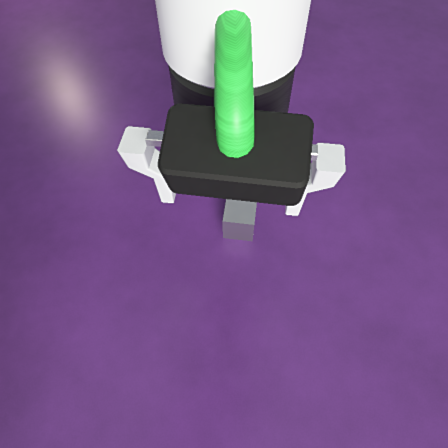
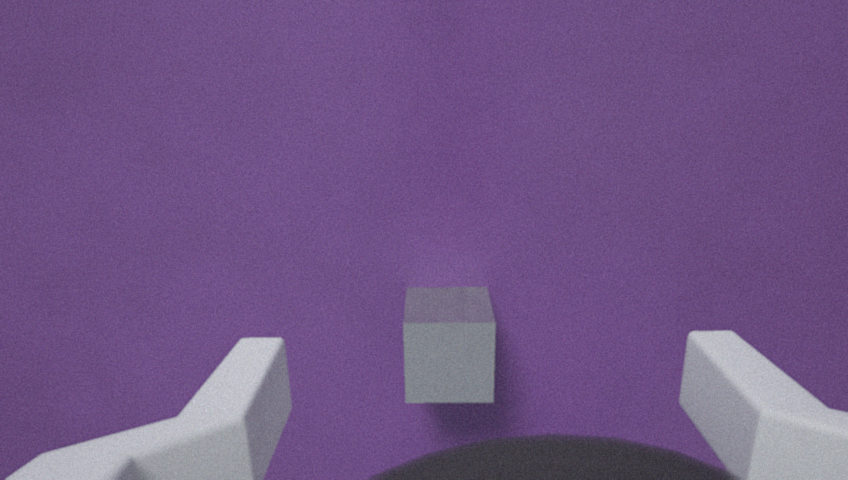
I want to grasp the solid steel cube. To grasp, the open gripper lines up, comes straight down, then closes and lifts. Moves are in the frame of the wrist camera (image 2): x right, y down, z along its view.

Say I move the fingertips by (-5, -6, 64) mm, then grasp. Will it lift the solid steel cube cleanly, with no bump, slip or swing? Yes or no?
Yes
